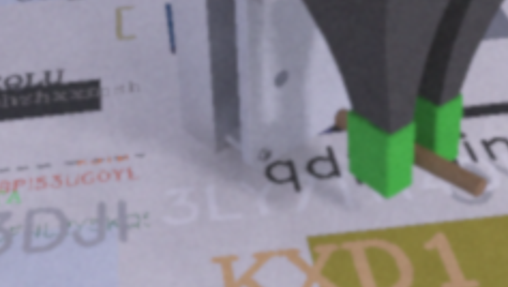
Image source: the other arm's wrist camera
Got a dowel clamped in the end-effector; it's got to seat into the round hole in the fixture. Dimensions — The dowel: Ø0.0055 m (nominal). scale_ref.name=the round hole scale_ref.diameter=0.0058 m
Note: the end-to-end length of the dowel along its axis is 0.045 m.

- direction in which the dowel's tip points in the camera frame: [-0.72, -0.41, 0.56]

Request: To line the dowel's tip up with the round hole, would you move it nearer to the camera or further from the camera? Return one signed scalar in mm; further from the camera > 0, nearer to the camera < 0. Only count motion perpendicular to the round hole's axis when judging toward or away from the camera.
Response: -0.3
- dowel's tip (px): (338, 115)
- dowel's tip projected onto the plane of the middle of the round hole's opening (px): (280, 80)

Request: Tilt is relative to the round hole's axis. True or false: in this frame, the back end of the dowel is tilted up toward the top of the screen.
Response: True

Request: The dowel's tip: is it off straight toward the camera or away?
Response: Toward, by 9°.

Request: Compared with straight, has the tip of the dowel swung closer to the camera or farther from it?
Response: closer
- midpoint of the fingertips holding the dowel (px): (403, 163)
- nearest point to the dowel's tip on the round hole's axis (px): (338, 113)
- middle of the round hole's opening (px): (281, 78)
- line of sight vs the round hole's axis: 53°
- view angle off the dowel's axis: 66°
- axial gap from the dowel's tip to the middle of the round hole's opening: 23.7 mm
